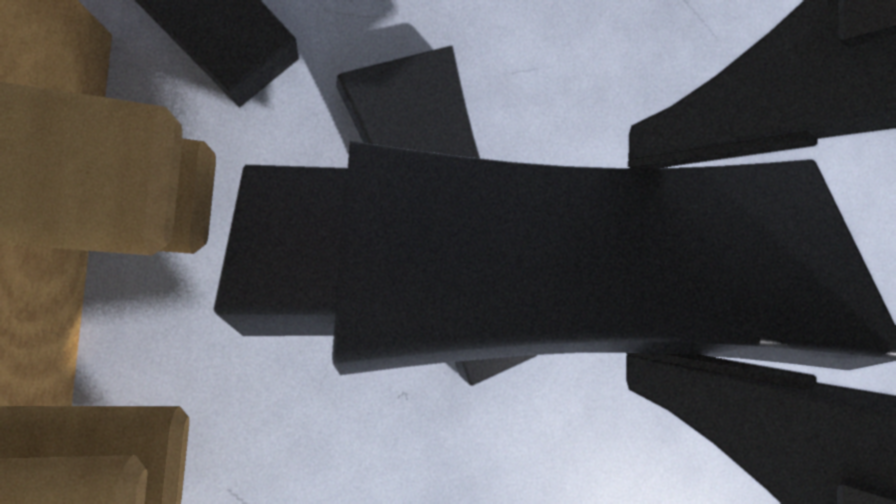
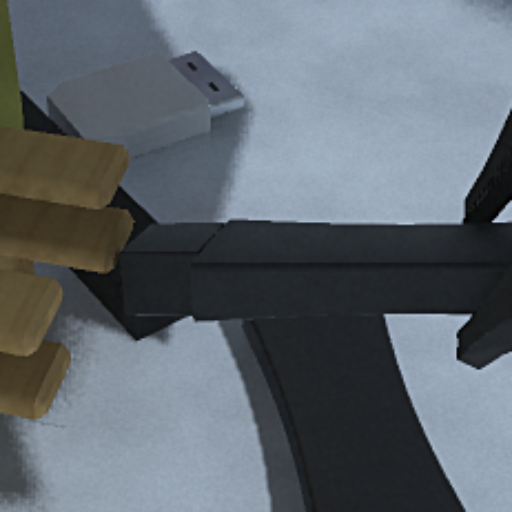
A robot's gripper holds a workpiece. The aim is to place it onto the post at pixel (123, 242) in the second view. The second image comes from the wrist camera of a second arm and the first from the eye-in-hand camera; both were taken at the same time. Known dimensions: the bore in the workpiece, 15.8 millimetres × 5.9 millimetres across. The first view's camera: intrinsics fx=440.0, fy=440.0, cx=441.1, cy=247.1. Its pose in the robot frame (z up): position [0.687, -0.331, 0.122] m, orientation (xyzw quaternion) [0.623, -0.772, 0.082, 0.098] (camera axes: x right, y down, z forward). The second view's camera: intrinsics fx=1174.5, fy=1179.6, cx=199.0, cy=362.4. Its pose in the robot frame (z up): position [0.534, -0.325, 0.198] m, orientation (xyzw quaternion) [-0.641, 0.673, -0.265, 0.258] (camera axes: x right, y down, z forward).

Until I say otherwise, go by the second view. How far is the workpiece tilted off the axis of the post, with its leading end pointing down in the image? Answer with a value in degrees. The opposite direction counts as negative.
10
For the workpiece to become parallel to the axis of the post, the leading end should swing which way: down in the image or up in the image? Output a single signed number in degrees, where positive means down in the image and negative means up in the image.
-10
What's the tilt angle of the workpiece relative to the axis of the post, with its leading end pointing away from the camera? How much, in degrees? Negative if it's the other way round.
3
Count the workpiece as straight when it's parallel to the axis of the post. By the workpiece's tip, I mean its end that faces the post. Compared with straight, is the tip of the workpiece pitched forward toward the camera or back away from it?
The tip is pitched back away from the camera.
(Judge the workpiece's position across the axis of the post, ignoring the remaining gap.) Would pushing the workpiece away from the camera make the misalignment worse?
No
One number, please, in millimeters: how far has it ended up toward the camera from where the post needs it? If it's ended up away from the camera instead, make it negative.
+5.2 mm
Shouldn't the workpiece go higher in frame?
Yes
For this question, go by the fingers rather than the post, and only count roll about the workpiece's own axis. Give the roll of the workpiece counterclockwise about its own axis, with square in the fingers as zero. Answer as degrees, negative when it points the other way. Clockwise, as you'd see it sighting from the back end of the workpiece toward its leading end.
-25
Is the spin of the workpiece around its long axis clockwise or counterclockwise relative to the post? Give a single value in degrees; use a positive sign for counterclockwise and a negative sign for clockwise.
-25
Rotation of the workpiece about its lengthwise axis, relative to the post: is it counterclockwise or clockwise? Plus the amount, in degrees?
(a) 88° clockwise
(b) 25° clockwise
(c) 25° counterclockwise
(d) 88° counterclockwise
b
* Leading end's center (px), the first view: (242, 250)
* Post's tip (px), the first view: (209, 198)
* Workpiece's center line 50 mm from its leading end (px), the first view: (596, 256)
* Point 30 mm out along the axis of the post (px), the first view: (425, 222)
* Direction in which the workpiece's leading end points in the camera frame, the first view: [-1.00, -0.02, -0.09]
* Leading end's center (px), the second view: (138, 267)
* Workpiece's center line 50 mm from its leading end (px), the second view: (424, 266)
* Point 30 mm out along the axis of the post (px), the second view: (284, 269)
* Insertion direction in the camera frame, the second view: [-0.97, -0.18, 0.18]
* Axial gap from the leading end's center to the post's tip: 4.8 mm
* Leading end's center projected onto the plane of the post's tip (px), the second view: (112, 263)
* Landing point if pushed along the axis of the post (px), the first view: (203, 247)
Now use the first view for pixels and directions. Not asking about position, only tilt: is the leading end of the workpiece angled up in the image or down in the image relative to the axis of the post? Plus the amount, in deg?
Down, 4°
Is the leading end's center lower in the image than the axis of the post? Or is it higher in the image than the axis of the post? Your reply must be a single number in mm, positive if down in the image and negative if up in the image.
6.5
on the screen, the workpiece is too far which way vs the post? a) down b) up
a
